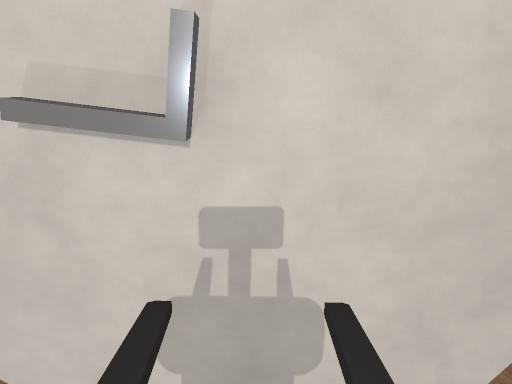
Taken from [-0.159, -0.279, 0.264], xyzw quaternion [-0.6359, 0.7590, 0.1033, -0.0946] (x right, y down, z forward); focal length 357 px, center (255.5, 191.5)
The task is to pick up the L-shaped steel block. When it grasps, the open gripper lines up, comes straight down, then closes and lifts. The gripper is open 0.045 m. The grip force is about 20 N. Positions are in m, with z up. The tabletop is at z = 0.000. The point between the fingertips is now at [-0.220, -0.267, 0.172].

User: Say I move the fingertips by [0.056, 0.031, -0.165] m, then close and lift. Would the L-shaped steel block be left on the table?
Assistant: No.

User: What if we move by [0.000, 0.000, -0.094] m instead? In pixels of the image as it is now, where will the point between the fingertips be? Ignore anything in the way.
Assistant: [249, 206]

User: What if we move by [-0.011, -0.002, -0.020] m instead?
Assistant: [259, 299]

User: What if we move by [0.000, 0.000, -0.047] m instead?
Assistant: [249, 241]

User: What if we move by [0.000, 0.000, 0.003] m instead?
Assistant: [248, 313]
